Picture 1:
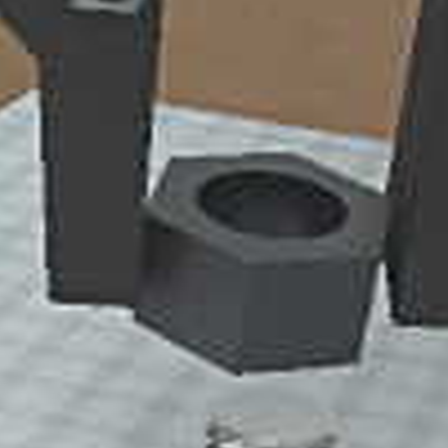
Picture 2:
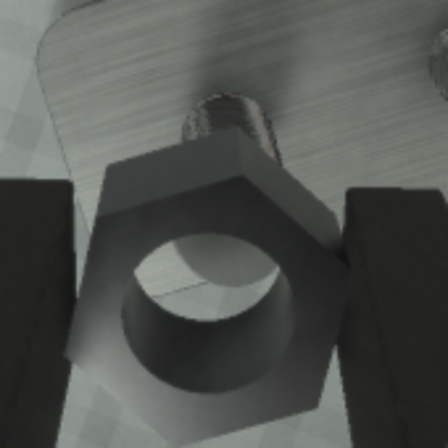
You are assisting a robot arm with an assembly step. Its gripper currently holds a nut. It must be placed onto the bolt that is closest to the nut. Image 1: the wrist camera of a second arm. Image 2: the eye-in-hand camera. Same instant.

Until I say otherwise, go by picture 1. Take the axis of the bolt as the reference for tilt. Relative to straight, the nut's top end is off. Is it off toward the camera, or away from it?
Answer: toward

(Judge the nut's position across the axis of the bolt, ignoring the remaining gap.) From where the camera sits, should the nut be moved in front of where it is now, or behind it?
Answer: in front

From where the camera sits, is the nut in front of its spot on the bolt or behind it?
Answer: behind

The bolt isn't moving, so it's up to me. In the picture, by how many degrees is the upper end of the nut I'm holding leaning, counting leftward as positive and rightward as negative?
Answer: -2°

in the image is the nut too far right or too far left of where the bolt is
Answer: too far left
